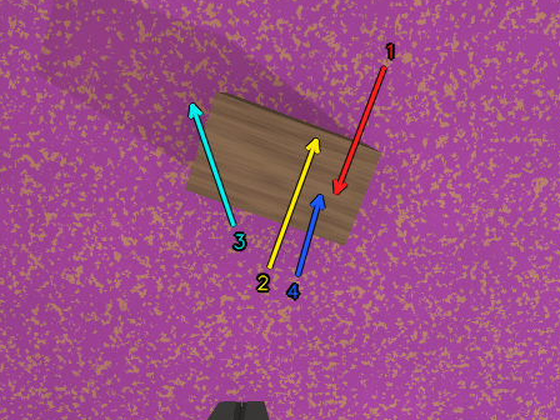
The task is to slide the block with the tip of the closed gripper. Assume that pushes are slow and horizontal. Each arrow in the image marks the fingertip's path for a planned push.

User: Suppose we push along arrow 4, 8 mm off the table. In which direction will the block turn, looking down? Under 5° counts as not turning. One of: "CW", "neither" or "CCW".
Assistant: CCW
